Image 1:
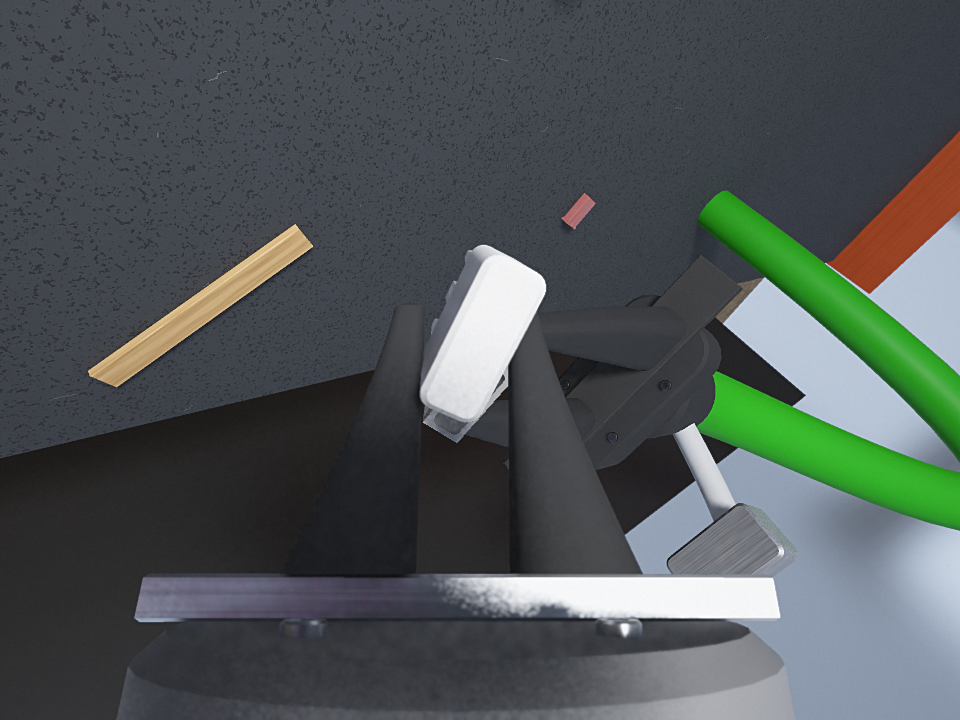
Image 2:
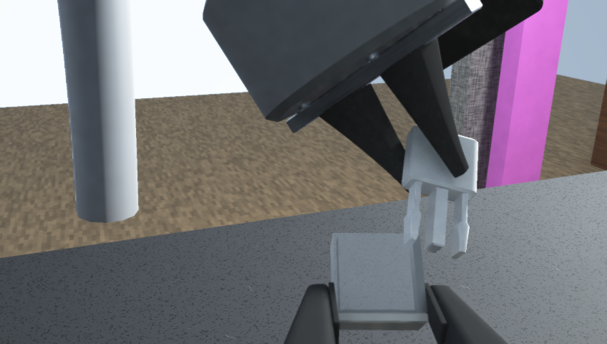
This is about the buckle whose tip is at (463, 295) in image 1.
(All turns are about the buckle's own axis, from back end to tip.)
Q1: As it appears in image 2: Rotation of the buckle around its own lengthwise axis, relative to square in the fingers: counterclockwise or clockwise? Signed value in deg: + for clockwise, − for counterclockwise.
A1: -26
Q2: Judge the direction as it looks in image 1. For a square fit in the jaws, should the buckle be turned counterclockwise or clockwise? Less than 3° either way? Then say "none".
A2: counterclockwise
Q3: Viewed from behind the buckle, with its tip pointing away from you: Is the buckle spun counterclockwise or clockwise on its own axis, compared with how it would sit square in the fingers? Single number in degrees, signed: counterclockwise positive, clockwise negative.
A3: -26
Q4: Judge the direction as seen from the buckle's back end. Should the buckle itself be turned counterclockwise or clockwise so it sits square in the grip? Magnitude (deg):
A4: 26° counterclockwise
